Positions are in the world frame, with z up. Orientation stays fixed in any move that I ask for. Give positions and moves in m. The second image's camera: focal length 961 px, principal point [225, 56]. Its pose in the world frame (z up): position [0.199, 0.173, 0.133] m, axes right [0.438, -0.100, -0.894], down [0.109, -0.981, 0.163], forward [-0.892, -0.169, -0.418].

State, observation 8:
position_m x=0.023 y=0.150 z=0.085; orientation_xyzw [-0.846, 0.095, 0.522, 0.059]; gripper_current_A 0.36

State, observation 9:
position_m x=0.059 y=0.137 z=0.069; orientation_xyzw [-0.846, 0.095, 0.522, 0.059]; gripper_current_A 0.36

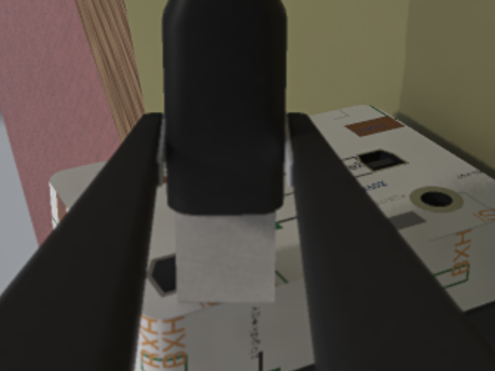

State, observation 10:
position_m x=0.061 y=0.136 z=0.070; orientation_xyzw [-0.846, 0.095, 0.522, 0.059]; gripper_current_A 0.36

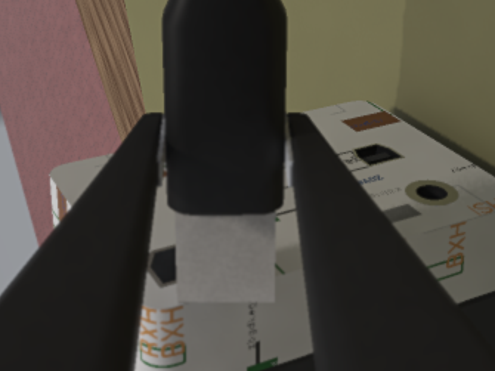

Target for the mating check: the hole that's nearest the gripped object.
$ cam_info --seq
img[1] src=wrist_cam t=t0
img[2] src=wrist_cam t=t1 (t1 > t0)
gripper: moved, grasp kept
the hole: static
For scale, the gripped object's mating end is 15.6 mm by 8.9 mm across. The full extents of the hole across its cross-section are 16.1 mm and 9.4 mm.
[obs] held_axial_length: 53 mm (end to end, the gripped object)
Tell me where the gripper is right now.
x=0.061 y=0.136 z=0.070
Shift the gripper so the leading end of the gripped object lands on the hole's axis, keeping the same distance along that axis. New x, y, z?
x=0.051 y=0.138 z=0.071
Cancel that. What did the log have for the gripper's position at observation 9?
x=0.059 y=0.137 z=0.069
